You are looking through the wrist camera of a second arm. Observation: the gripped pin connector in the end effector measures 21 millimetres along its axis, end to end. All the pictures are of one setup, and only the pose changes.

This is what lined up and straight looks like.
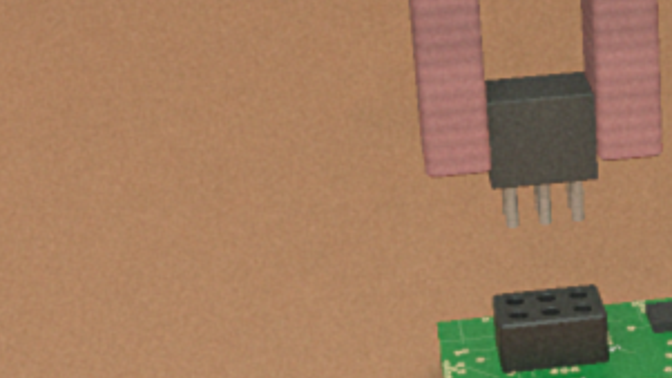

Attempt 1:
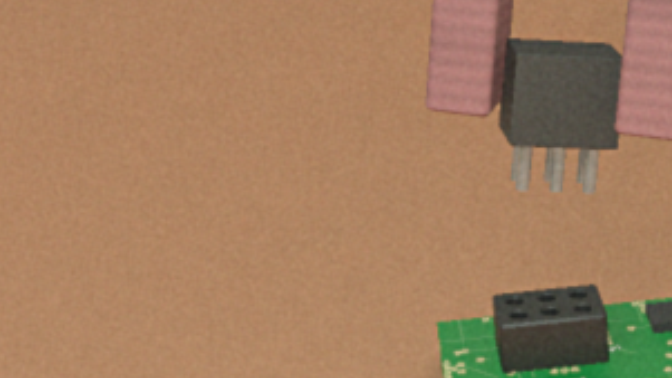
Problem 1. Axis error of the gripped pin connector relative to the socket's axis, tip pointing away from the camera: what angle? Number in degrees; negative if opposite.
-6
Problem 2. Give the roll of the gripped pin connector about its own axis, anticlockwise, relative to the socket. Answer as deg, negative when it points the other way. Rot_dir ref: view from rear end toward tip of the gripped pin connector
3
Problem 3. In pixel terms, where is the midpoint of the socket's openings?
(548, 304)
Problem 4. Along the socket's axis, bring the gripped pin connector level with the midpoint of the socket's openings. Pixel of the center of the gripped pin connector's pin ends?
(560, 319)

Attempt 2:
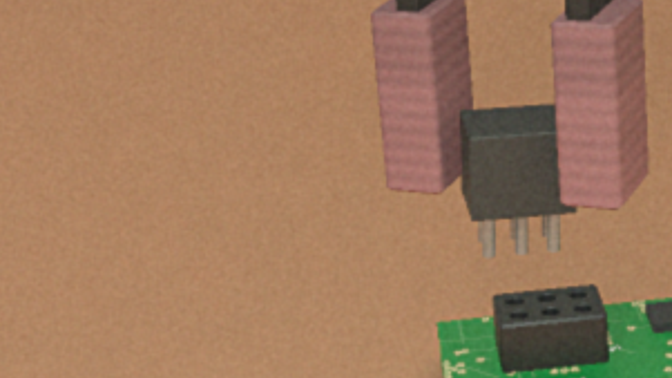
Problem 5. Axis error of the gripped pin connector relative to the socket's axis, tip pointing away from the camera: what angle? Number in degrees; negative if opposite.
3
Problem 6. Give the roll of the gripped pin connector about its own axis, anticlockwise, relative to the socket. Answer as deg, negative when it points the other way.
3
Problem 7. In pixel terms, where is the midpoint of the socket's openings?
(548, 304)
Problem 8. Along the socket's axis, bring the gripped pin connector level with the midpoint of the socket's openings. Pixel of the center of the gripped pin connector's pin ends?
(522, 307)
